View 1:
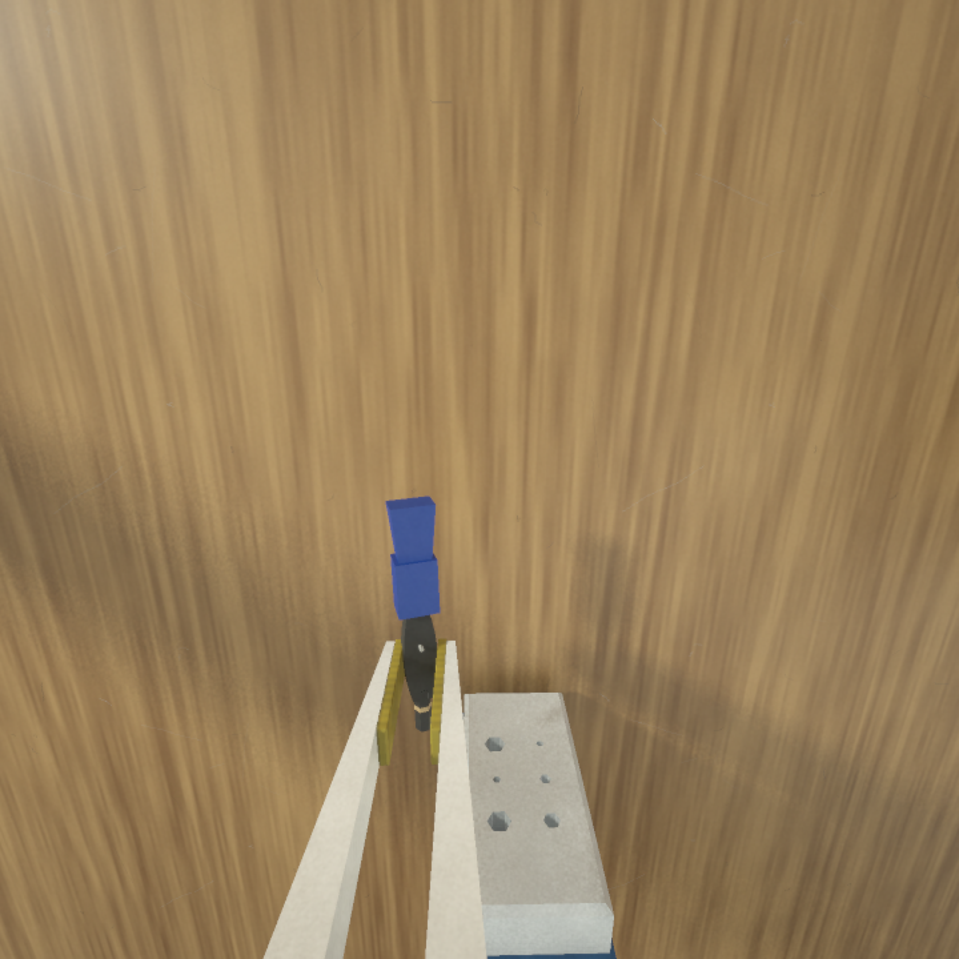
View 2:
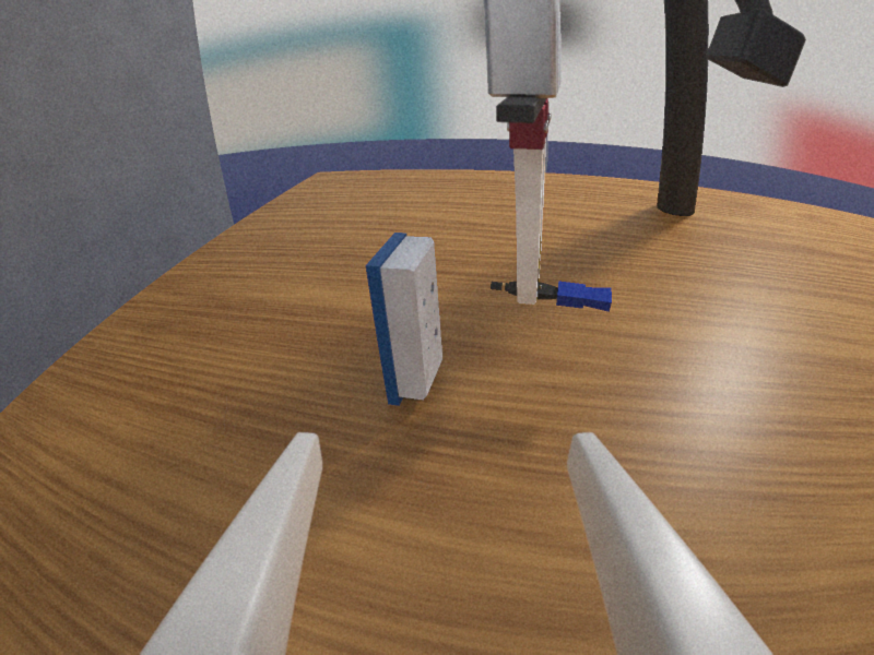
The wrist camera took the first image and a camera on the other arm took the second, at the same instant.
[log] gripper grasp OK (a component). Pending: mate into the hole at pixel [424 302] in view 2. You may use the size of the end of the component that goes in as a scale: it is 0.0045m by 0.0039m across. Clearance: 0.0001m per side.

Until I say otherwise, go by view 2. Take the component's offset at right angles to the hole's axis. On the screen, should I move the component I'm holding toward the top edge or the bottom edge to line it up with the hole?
bottom
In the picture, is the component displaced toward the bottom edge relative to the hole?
No
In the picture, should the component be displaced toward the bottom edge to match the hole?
Yes
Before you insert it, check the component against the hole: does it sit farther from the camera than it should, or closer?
Farther
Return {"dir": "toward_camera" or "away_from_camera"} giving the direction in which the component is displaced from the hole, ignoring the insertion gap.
{"dir": "away_from_camera"}
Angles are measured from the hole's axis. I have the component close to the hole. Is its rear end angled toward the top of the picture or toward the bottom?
Bottom
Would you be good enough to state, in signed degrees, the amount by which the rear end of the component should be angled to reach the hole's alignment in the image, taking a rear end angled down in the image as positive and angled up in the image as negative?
-2°
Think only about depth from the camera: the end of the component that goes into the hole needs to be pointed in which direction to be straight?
Away from the camera
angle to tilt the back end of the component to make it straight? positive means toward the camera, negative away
+3°
